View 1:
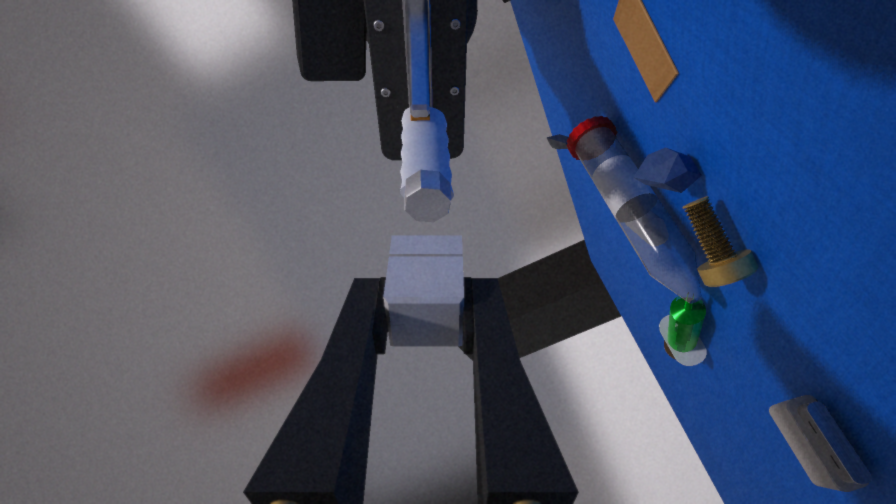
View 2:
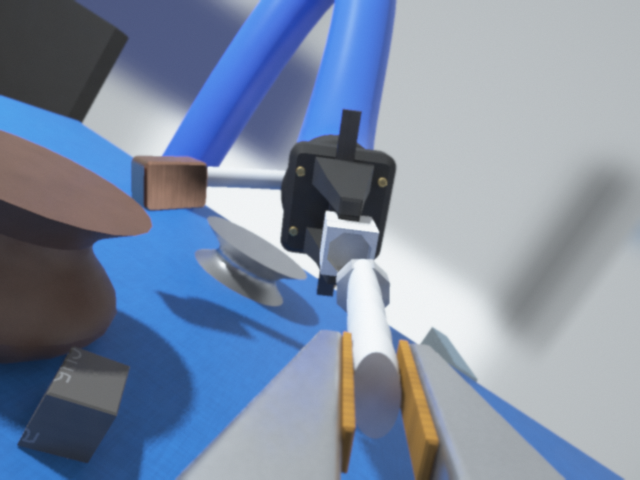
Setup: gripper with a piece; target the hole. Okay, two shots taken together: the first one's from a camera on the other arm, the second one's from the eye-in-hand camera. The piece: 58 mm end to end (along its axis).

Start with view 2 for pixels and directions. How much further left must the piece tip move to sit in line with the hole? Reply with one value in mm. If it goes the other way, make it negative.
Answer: 1.8
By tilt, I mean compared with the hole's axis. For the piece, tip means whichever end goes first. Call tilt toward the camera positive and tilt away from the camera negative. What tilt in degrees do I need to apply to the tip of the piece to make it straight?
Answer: +4°
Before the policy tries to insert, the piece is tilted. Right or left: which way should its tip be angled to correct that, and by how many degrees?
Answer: Left, 3 degrees
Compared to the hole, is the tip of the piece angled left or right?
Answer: Right.
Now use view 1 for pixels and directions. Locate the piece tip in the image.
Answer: [427, 205]
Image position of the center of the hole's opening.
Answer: [427, 261]
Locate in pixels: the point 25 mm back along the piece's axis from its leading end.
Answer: [426, 162]
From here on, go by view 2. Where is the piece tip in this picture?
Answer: [361, 282]
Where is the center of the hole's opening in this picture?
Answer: [349, 253]
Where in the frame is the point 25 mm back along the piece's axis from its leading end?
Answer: [365, 316]
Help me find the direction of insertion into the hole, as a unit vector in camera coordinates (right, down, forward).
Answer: [-0.01, -0.31, 0.95]
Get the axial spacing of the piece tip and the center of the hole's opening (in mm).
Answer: 29.1 mm
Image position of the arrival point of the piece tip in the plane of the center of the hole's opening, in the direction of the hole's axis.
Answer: [353, 251]
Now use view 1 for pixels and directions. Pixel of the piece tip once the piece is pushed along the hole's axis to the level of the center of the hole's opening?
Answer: [424, 265]
